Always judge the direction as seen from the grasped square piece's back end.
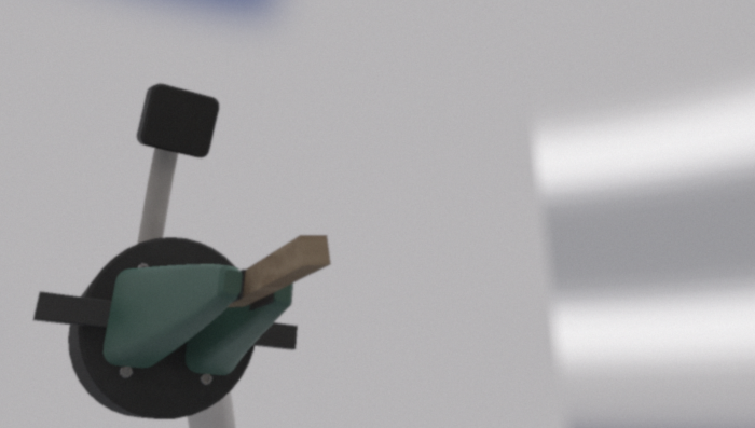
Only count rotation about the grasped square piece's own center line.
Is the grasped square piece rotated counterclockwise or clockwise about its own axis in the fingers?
Clockwise

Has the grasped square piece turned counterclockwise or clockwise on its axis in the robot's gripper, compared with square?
Clockwise
